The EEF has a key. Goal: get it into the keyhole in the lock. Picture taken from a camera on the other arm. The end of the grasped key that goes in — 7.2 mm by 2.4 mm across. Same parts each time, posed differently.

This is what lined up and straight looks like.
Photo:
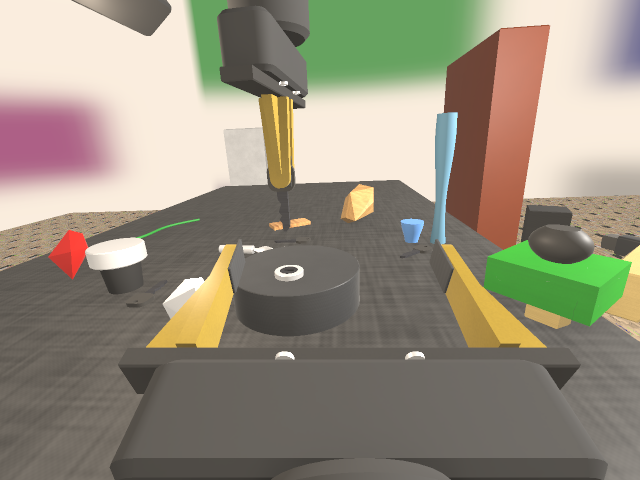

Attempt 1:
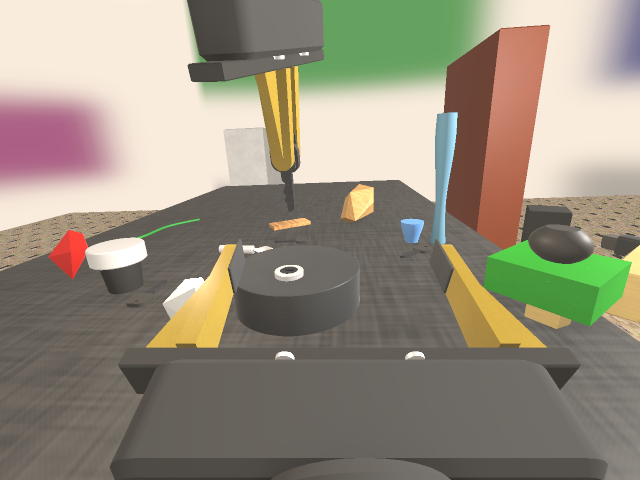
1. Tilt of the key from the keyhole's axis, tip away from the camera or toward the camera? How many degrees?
15° away

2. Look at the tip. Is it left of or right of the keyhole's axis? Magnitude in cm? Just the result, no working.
0.45 cm right

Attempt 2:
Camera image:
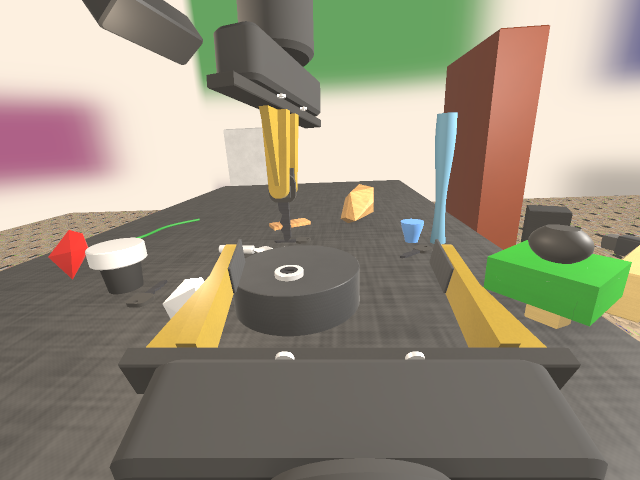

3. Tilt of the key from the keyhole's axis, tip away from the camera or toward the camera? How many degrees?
0°

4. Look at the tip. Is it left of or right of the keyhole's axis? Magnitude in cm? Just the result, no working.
0.00 cm

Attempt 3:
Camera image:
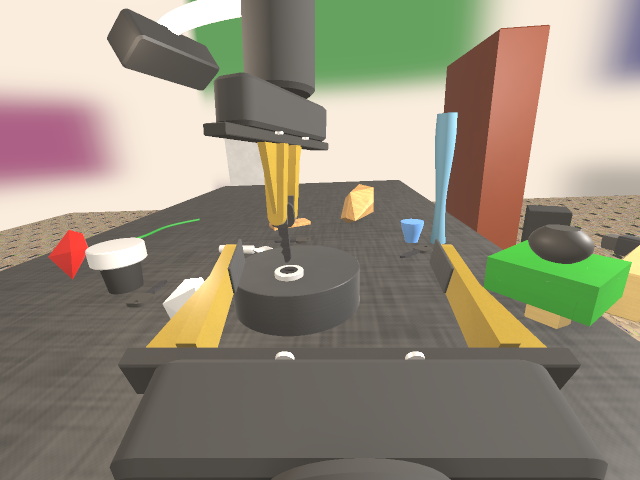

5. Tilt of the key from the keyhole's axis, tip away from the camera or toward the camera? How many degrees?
4° away

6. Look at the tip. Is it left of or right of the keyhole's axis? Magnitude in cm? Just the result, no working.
0.09 cm left

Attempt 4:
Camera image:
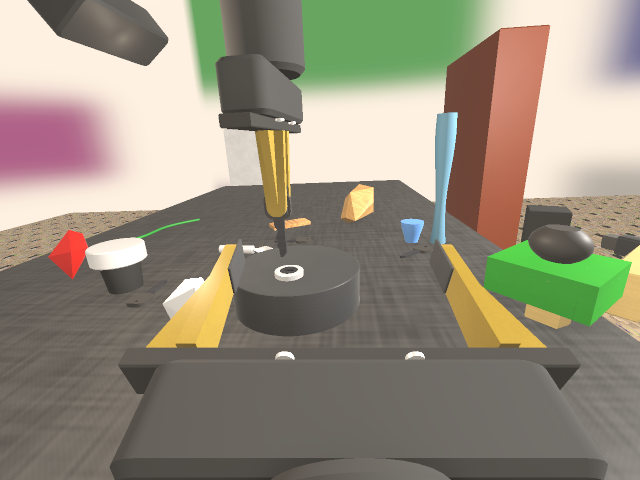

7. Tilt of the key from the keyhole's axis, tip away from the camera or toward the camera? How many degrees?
2° away

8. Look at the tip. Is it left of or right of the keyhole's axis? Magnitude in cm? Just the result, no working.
0.37 cm left

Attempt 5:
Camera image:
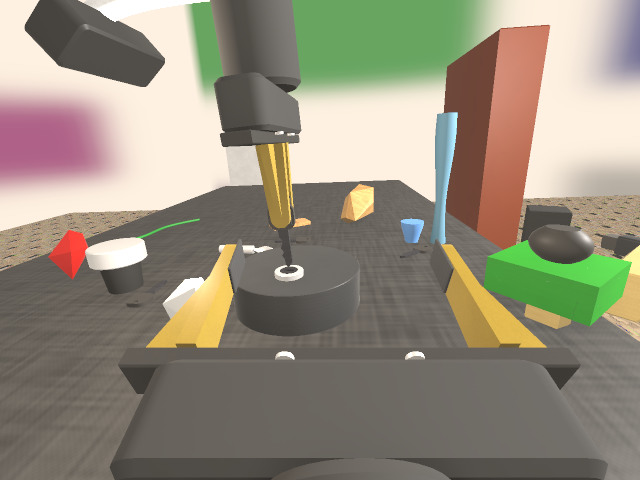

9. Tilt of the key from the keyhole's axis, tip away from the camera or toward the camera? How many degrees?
2° away

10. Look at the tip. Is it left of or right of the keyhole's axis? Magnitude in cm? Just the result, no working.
0.01 cm left
